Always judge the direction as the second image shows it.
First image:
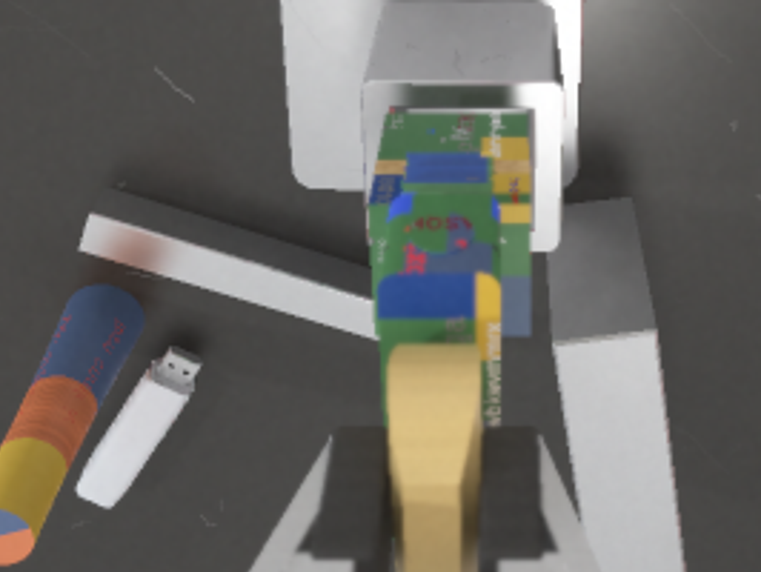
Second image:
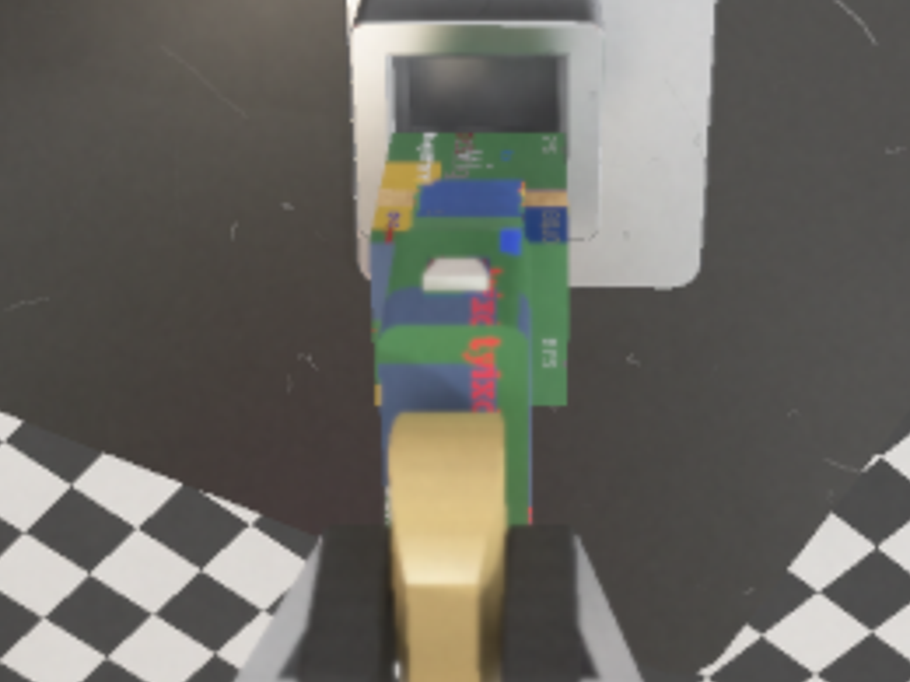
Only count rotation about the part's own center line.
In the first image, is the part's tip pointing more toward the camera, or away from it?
Away
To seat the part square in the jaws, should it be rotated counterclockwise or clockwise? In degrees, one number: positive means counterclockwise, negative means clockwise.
0
